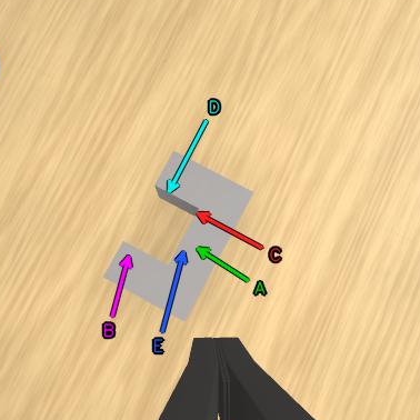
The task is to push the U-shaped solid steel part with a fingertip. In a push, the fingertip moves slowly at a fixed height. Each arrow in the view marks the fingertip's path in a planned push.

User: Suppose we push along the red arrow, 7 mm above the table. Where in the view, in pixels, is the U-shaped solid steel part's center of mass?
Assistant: (185, 240)

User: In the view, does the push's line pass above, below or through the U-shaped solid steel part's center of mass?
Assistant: Above it

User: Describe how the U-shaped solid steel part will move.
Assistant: It slides, and turns counterclockwise by about 30° (seen from above).
